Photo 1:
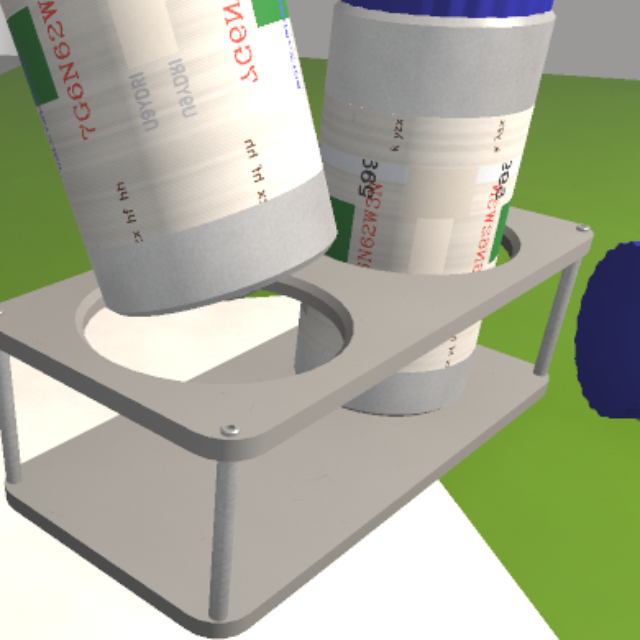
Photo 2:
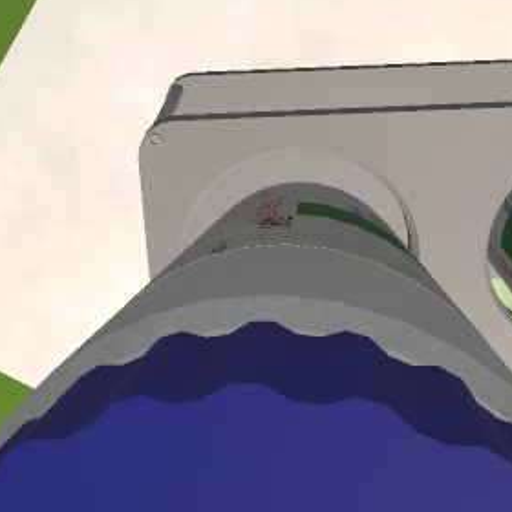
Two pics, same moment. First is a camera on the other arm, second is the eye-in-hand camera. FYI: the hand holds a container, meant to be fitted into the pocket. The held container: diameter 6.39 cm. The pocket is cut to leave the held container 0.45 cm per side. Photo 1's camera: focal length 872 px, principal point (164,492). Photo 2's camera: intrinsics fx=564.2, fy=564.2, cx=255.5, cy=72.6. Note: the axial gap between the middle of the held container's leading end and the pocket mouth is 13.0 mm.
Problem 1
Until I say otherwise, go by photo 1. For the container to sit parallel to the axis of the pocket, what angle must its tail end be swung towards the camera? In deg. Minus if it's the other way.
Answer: +9

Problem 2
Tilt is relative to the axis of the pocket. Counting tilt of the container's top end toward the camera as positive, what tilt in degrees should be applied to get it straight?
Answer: 9°

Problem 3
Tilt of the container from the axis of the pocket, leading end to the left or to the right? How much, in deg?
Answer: Right, 19 deg

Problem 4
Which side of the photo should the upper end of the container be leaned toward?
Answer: The right.
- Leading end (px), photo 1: (220,273)
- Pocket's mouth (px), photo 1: (213,316)
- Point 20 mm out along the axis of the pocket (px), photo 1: (217,246)
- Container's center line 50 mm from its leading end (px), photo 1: (163,76)
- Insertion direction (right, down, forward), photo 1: [-0.01, 0.81, 0.59]
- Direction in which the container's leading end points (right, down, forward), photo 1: [0.30, 0.86, 0.42]
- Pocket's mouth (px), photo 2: (299,260)
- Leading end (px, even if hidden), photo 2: (302,290)
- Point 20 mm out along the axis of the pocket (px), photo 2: (305,299)
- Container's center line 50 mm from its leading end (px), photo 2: (298,355)
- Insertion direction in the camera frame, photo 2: [-0.01, -0.24, 0.97]
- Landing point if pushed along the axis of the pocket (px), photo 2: (298,265)
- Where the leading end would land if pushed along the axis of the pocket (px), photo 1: (218,318)

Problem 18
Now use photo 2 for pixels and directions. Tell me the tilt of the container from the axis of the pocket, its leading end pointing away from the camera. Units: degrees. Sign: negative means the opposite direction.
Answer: +21
